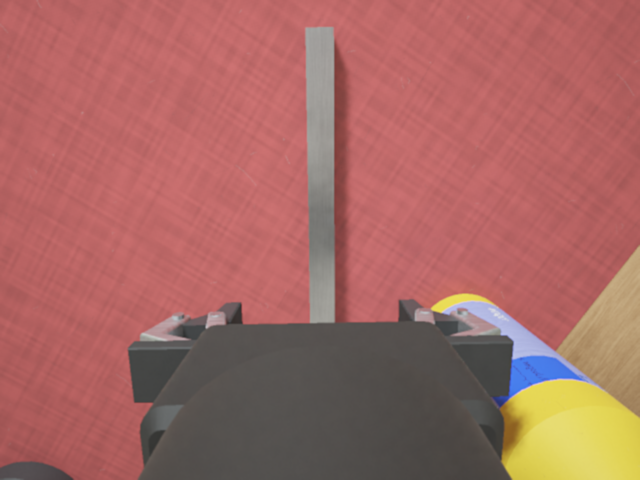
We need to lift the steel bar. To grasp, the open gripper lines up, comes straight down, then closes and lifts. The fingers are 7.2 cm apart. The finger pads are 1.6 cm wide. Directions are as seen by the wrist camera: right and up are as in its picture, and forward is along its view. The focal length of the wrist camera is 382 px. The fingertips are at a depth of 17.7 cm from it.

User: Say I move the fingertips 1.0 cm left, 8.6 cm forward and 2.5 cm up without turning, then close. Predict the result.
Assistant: It's held firmly, and lifts cleanly.

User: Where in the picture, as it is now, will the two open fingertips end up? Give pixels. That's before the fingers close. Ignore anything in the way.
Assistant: (253, 257) and (357, 255)
